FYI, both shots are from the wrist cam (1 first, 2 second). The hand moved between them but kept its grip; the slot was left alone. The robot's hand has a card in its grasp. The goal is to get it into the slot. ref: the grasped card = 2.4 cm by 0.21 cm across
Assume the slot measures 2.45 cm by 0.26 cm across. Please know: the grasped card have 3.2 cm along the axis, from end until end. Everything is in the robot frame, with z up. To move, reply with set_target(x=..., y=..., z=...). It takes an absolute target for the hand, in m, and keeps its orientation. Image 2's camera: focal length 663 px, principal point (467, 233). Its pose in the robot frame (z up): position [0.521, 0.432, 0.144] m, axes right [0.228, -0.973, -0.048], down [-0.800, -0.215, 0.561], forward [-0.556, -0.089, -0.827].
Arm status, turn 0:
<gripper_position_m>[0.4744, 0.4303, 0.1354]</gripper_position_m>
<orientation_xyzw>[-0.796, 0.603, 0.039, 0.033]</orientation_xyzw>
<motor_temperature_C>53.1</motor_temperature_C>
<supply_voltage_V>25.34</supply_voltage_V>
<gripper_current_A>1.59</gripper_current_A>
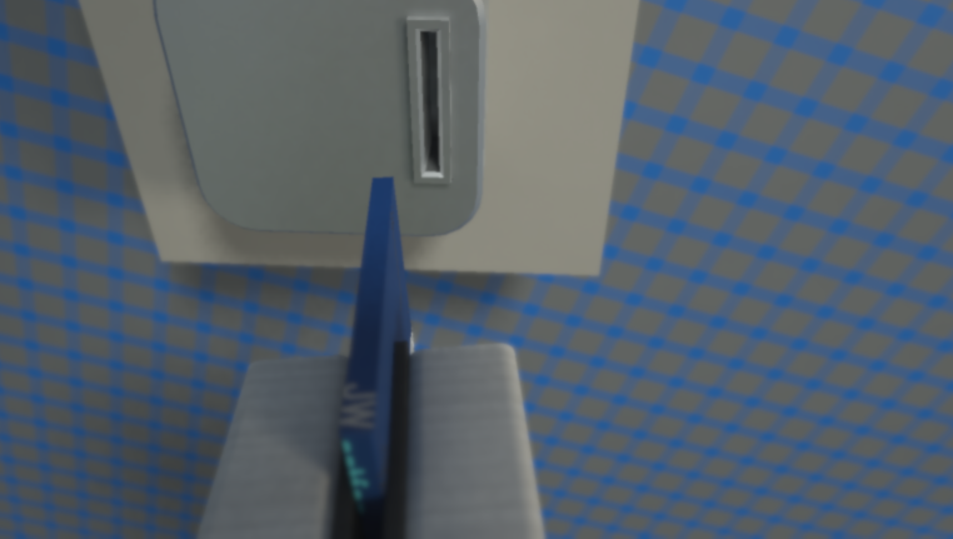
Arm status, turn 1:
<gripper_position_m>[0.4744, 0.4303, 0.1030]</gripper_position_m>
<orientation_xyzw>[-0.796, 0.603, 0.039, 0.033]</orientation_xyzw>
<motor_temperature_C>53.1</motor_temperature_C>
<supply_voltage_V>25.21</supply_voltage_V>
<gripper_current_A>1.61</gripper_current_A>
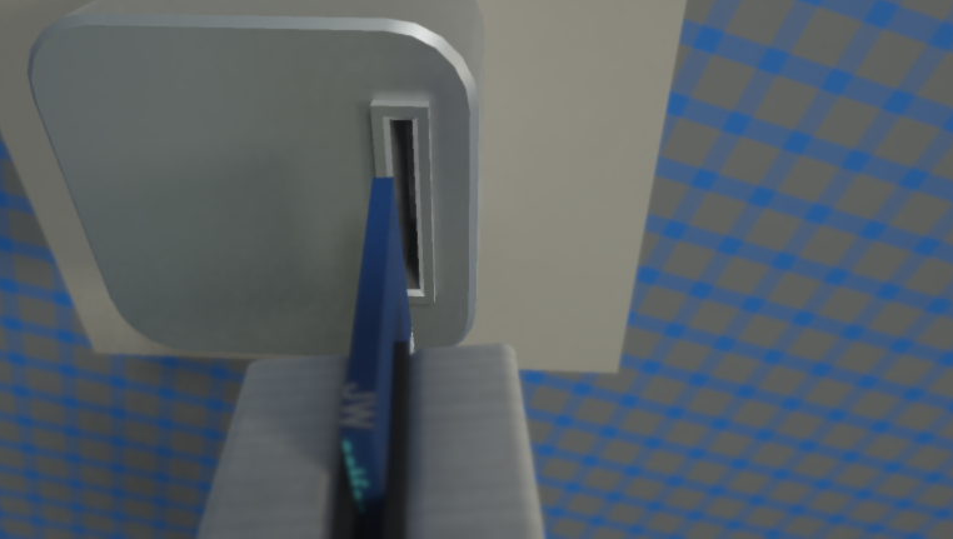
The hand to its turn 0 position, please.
set_target(x=0.4744, y=0.4303, z=0.1354)

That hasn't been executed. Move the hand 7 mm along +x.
set_target(x=0.4814, y=0.4303, z=0.1030)
